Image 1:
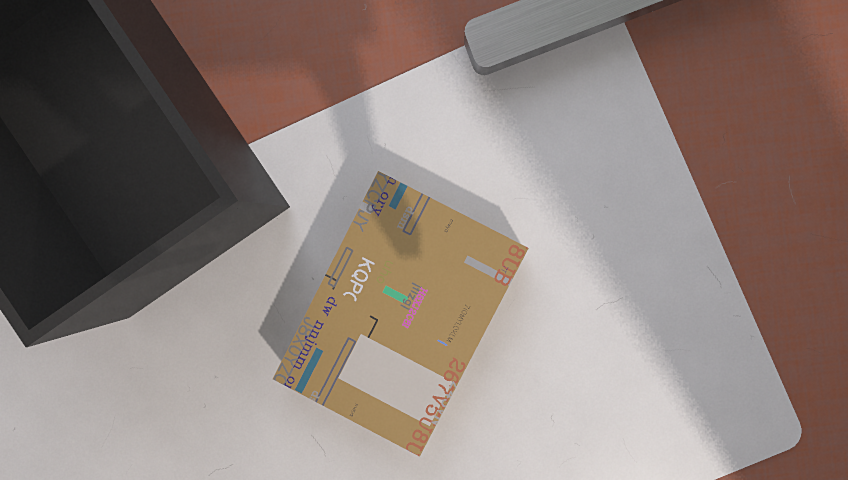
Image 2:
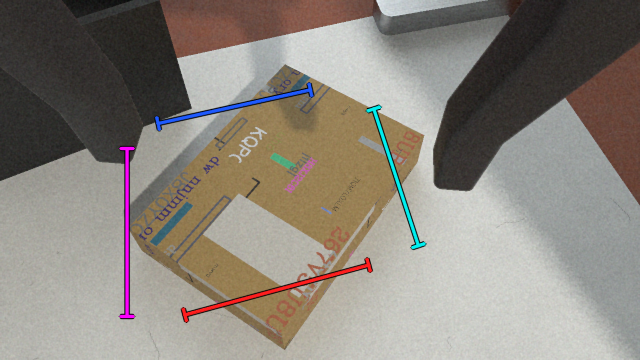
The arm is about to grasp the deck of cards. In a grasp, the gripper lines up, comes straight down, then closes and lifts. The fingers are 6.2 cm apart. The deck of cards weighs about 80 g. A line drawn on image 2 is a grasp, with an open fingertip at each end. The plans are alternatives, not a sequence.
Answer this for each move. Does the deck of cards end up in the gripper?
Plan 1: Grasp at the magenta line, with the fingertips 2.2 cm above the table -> No.
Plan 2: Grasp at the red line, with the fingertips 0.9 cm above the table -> No.
